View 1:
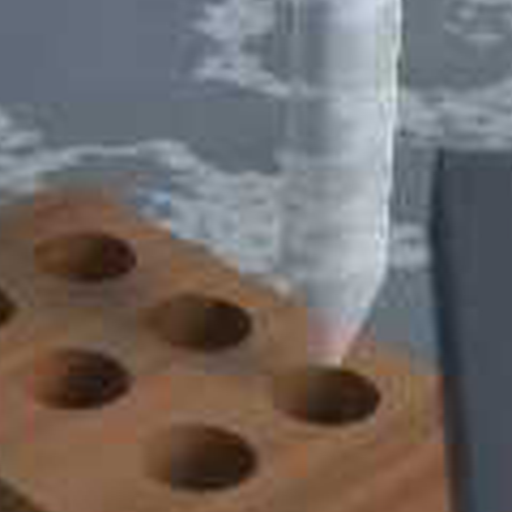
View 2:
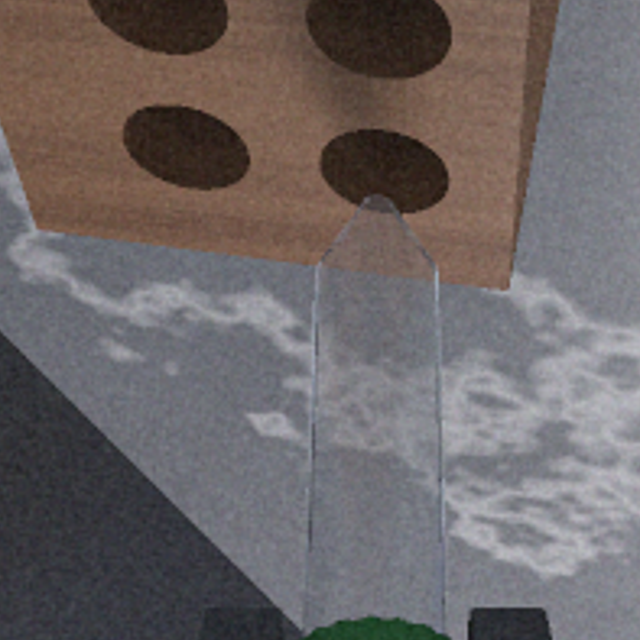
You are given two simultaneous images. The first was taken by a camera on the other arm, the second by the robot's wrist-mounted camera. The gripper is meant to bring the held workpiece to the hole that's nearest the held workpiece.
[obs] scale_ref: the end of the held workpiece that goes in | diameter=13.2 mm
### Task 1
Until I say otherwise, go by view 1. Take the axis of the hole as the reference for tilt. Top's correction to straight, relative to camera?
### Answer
16° toward the camera.
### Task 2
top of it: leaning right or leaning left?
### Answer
left
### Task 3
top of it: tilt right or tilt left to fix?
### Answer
right
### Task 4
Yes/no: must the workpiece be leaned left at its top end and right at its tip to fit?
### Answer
no
